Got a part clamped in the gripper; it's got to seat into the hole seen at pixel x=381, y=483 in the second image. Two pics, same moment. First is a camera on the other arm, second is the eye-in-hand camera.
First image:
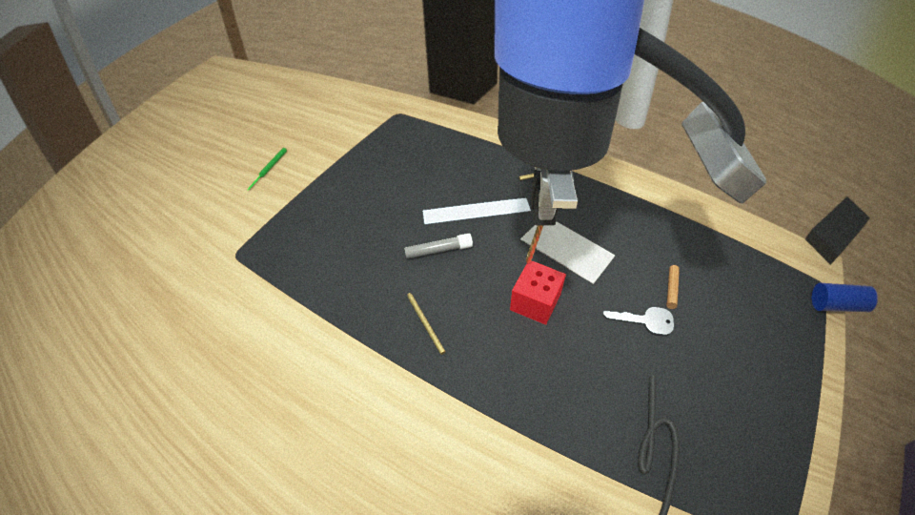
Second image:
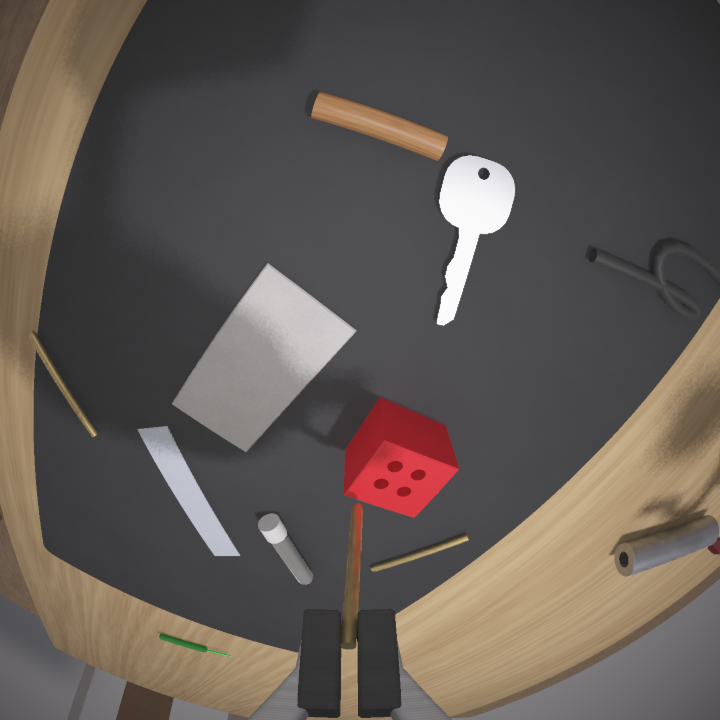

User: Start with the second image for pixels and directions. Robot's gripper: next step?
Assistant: Tilt the part's back end 2 degrees right and 9 degrees to the far side, pivoting on its tip. Move the part 8.9 mm right and 7.6 mm to the near side. Then slide it straight in.
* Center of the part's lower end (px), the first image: [527, 261]
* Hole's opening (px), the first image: [539, 273]
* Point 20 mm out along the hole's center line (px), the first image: [542, 256]
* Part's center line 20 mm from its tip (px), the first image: [534, 243]
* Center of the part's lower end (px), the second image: [357, 506]
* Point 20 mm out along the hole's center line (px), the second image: [384, 527]
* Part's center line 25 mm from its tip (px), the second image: [354, 555]
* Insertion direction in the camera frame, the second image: [0.01, -0.48, 0.88]
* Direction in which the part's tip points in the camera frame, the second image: [0.06, -0.34, 0.94]
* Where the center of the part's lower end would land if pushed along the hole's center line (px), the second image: [357, 498]
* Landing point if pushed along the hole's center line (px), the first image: [527, 264]
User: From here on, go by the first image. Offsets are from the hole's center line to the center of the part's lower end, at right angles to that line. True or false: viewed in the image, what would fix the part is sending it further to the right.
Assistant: True
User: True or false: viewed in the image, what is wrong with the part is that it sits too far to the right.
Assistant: False
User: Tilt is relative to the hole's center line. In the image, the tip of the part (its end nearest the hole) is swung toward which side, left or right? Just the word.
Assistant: left
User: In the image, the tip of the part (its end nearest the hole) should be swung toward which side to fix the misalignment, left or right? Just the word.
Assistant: right
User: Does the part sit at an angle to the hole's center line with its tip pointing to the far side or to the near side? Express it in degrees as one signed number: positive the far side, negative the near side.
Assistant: -4
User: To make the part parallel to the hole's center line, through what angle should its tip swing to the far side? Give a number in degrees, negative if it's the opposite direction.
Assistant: 4
